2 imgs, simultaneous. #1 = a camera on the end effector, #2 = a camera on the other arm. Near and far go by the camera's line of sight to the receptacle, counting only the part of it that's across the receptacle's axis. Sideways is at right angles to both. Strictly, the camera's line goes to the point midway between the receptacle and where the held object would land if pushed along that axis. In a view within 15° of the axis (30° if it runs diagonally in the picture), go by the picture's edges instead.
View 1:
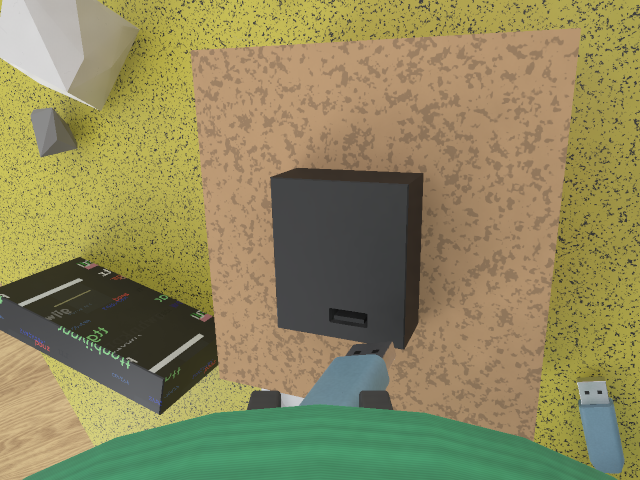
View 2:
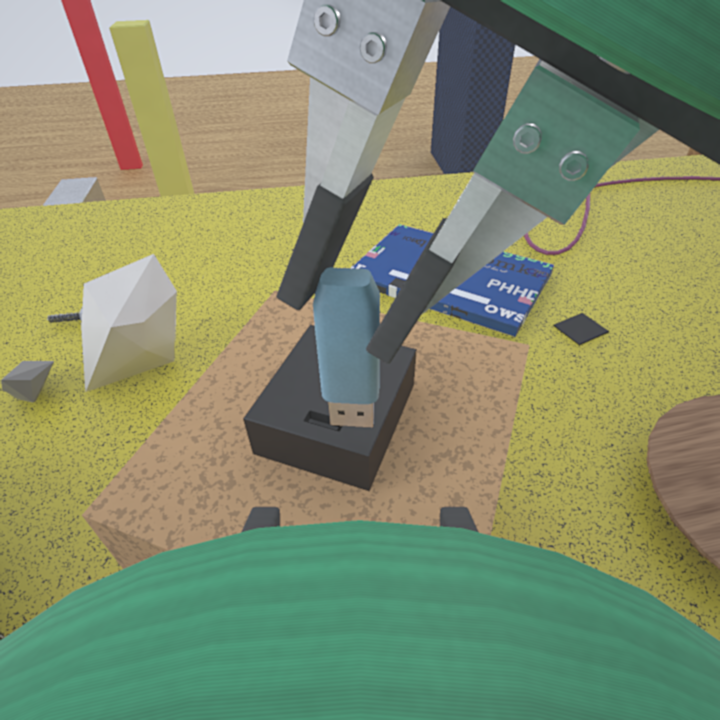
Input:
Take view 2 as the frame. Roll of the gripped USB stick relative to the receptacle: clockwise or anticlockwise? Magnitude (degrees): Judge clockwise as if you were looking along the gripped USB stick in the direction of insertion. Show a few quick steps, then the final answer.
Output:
Across its leading end, its midline runs from (331, 419) to (373, 421)
Matched to the receptacle, that would run from (332, 414) to (372, 426)
So it's rolled about 15° anticlockwise
So: Anticlockwise, 15 degrees

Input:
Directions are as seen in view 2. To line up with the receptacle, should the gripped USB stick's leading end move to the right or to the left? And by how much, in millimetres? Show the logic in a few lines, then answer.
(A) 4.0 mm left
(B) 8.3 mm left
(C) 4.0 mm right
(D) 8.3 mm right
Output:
Leading end at (352, 420), receptacle at (324, 420)
Gap along the axis ≈ 9.1 mm
Pushed straight in, it lands at (353, 440)
Its miss has a component of 27.4 px to the right
Scale that way ≈ 3.32 px/mm
Offset = 27.4 / 3.32 = 8.3 mm
So: B

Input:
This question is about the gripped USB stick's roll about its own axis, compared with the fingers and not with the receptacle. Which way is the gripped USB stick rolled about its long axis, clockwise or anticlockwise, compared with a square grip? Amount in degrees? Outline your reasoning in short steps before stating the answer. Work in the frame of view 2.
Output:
Across its leading end, its midline runs from (331, 419) to (373, 421)
Square in the fingers, that would run from (333, 414) to (372, 426)
So it's rolled about 17° anticlockwise
So: Anticlockwise, 17 degrees

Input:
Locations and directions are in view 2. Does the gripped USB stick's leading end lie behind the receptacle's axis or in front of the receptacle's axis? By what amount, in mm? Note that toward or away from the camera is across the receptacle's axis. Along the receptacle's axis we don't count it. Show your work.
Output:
View 2: leading end at (352, 420), receptacle at (324, 420)
View 1: leading end at (374, 349), receptacle at (348, 317)
Let g be the gap along the axis, d the offset away from view 2's camera, and s the offset to the right in view 2
s ≈ 8.3 mm
In view 2 it looks -0.8 mm out along the axis: 0.65 g + 0.76 d - 0.03 s = -0.8
In view 1 it looks 1.9 mm out along the axis: 0.53 g - 0.4 d - 0.75 s = 1.9
Solving: g = 9.0 mm, d = -8.4 mm
So: In front, 8.4 mm
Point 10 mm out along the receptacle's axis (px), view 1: (336, 332)
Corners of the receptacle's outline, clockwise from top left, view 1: (328, 307), (367, 313), (367, 328), (329, 322)
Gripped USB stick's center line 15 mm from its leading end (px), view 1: (357, 376)
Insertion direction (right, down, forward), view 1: [0.39, -0.27, 0.88]
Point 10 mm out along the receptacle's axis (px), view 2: (321, 398)
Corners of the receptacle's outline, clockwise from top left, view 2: (309, 410), (345, 420), (339, 431), (302, 421)
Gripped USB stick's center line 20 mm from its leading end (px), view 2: (350, 369)
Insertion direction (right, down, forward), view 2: [0.02, 0.73, 0.68]
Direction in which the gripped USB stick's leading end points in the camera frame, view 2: [0.02, 0.73, 0.68]
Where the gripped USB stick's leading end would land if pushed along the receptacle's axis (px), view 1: (383, 335)
